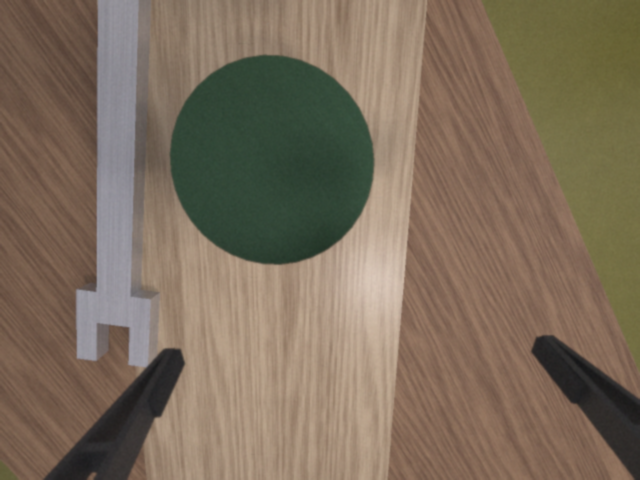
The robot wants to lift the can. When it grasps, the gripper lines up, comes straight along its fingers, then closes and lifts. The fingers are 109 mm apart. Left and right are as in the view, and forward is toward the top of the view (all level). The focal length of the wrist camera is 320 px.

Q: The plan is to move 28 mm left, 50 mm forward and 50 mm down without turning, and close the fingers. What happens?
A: It's held firmly, and lifts cleanly.
